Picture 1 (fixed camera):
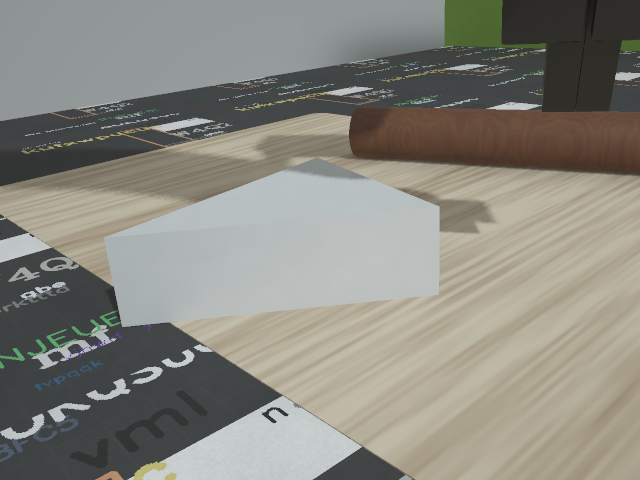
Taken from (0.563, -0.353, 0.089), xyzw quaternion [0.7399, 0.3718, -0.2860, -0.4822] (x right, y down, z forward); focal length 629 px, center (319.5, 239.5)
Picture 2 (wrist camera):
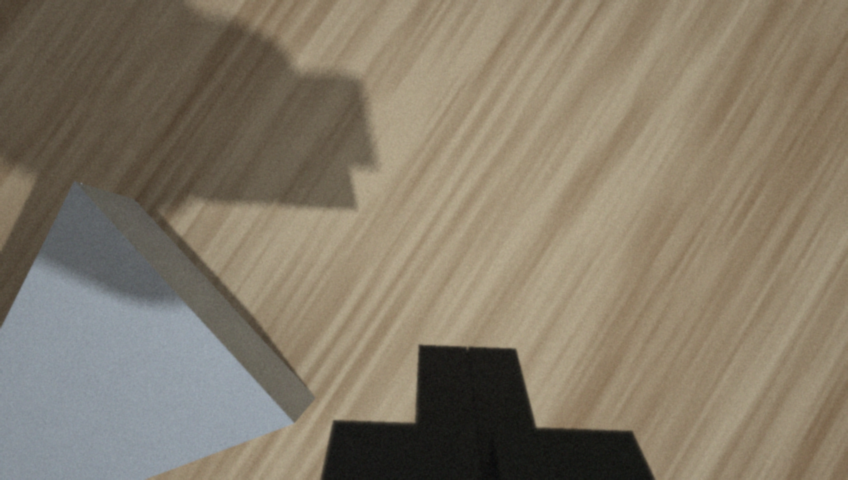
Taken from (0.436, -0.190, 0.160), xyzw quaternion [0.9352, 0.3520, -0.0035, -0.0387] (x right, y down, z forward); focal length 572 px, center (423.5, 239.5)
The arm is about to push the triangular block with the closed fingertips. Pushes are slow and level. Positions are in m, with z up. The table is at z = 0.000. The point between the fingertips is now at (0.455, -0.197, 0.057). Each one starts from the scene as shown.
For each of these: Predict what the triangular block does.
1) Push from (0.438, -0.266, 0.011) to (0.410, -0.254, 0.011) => It slides, and turns counterclockwise by about 5° (seen from above).
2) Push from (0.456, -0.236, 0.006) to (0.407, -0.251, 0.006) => It slides, and turns counterclockwise by about 20° (seen from above).
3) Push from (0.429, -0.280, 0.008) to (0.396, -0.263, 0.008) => It slides, and turns clockwise by about 25° (seen from above).
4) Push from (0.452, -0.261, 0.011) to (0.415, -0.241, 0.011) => It slides, and turns counterclockwise by about 25° (seen from above).
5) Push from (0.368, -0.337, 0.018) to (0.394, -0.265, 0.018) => It slides, and turns counterclockwise by about 20° (seen from above).
